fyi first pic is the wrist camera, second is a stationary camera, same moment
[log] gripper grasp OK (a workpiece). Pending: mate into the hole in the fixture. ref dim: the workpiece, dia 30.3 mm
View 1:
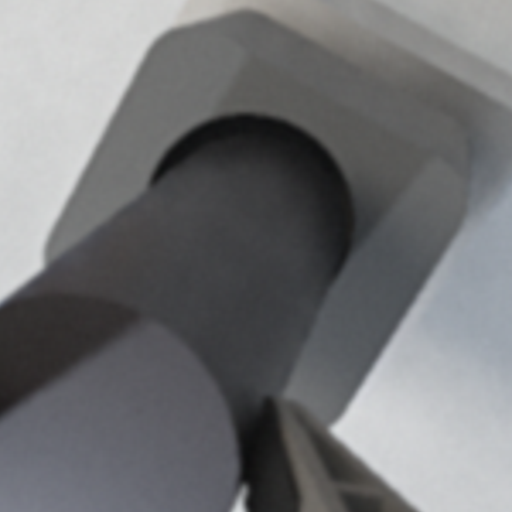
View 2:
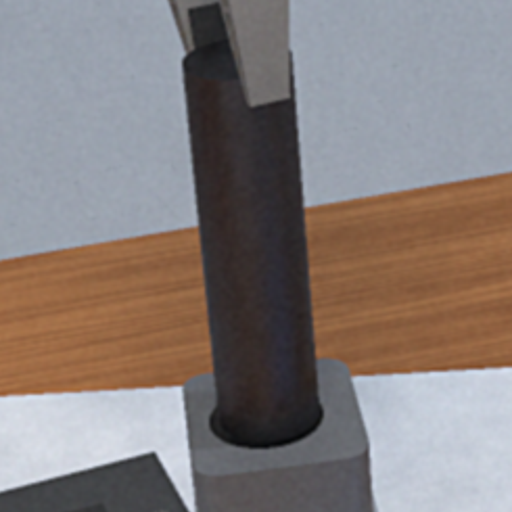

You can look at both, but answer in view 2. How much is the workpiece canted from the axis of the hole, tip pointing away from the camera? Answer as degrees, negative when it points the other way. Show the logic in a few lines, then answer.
If it were straight, the workpiece would be seen about 58° from end-on
It's seen about 58° from end-on
Its back end leans 58 - 58 = 0°
So: 0
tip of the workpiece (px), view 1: (250, 228)
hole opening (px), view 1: (247, 218)
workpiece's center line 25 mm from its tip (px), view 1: (226, 259)
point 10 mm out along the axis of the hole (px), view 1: (237, 230)
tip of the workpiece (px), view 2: (269, 413)
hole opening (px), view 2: (266, 417)
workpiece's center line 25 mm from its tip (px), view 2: (262, 340)
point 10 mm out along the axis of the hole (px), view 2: (263, 388)
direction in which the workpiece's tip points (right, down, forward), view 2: [0.05, 0.90, 0.42]
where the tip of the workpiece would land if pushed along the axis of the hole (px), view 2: (269, 414)
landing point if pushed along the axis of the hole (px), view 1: (251, 228)
